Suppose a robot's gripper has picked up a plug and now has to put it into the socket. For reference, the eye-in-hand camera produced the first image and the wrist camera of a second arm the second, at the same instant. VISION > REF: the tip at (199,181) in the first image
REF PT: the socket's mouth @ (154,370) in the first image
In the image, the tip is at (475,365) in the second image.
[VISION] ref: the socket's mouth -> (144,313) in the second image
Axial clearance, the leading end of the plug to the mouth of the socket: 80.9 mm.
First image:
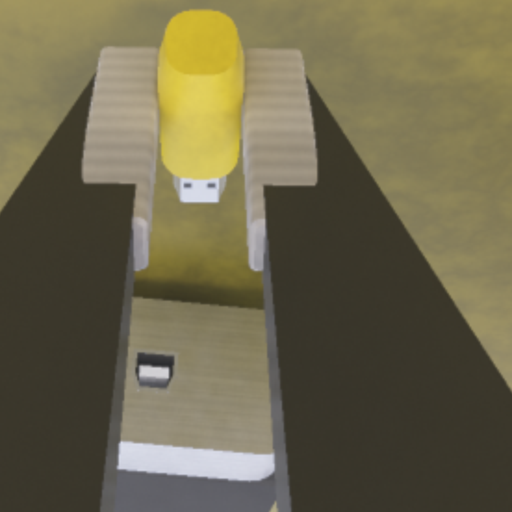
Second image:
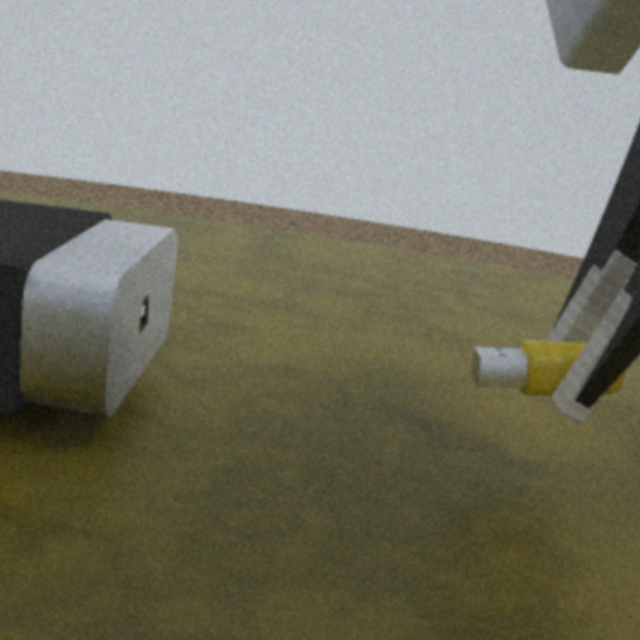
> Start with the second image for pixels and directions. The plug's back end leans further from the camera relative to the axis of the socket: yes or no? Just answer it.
Yes
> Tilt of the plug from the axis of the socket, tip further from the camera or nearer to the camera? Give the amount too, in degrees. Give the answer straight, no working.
Nearer, 3.0 degrees
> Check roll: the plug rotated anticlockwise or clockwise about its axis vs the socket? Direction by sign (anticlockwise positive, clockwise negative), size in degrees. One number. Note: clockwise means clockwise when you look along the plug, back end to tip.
3.2
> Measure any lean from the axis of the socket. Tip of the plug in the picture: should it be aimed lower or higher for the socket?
higher
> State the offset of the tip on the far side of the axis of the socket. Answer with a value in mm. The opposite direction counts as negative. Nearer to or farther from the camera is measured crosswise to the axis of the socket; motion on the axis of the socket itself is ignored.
-3
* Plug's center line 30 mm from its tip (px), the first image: (200,74)
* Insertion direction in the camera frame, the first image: [-0.09, 0.61, 0.78]
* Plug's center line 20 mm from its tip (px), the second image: (553,368)
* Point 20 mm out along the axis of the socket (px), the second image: (224,325)
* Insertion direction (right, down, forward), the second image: [-0.98, -0.15, 0.14]
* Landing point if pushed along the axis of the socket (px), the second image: (142,314)
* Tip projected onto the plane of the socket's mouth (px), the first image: (165,373)
